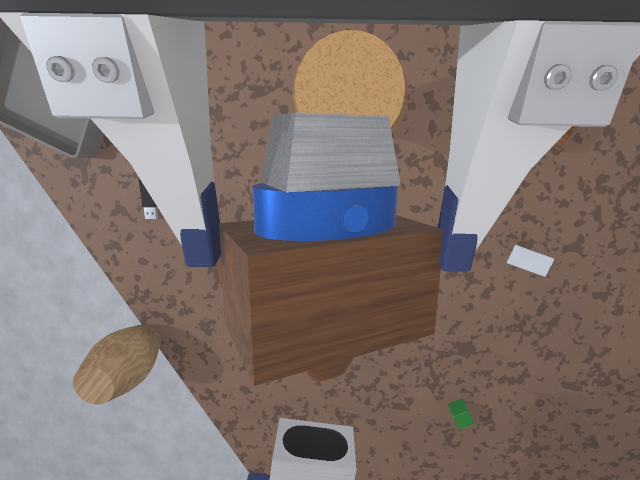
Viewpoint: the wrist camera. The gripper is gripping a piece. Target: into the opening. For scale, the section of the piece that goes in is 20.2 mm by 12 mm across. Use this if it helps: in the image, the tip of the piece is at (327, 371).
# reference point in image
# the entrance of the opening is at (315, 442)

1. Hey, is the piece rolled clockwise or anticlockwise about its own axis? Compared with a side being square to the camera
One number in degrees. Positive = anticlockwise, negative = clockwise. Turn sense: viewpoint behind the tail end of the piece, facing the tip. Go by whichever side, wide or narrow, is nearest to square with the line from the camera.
27
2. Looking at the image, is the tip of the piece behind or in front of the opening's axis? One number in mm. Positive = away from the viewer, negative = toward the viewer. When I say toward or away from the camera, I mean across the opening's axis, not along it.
2
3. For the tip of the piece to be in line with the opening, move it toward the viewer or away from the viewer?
toward
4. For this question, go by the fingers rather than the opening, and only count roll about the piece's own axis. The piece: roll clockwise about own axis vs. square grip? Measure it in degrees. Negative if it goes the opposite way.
-27
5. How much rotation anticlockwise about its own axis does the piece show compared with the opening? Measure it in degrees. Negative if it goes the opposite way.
27
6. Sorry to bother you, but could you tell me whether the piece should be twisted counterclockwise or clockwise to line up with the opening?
Clockwise
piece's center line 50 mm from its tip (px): (328, 208)
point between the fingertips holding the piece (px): (328, 259)
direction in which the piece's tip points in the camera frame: [-0.01, 0.96, 0.27]
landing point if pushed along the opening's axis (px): (315, 437)
